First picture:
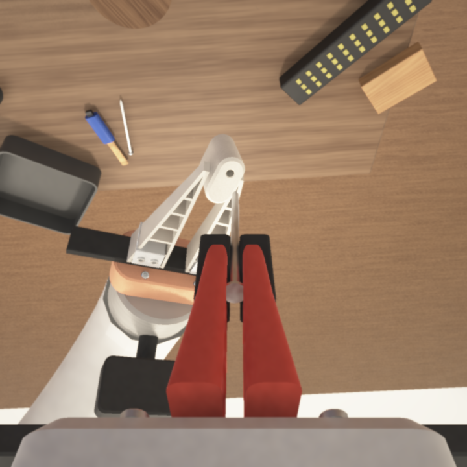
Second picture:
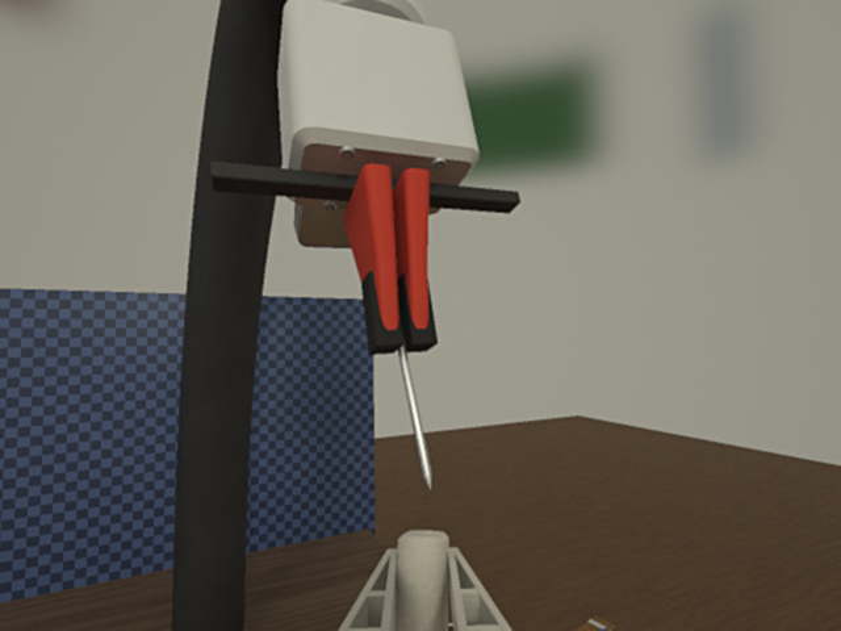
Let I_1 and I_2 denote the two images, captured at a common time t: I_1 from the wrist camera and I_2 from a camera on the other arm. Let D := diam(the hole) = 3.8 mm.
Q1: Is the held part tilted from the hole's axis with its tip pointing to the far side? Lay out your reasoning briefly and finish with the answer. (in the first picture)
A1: Tip at (235, 191)
50 mm back along its center line: (234, 249)
If it were straight, that would be at (263, 269)
The difference has a component of 24.7 px to the near side
At about 2.26 px/mm, that's 24.7 / 2.26 = 10.9 mm
Its tail end leans asin(10.9 / 50) = 13° that way, so its tip points to the far side
=> yes
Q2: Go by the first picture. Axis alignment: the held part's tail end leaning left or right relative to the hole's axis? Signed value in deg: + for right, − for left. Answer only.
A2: -7
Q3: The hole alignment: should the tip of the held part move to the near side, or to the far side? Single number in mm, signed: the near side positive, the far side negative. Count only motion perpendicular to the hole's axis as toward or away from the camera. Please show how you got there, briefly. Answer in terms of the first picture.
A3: The first picture: tip at (235, 191), hole at (230, 173)
The second picture: tip at (430, 489), hole at (426, 532)
Let g be the gap along the axis, d the offset away from the first picture's camera, and s the offset to the right in the first picture
s ≈ -0.6 mm
In the first picture it looks 7.7 mm out along the axis: 0.51 g + 0.86 d = 7.7
In the second picture it looks 11.4 mm out along the axis: 1.0 g - 0.06 d + 0.05 s = 11.4
Solving: g = 11.6 mm, d = 2.1 mm
=> 2.1
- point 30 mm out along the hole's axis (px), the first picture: (243, 210)
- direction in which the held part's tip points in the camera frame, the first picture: [0.00, -0.46, 0.89]
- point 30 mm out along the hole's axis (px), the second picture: (428, 428)
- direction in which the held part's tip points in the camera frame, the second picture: [0.20, 0.87, -0.45]
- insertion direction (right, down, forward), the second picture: [-0.03, 0.93, -0.37]
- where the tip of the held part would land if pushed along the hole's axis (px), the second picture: (429, 532)
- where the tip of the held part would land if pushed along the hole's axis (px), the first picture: (230, 178)
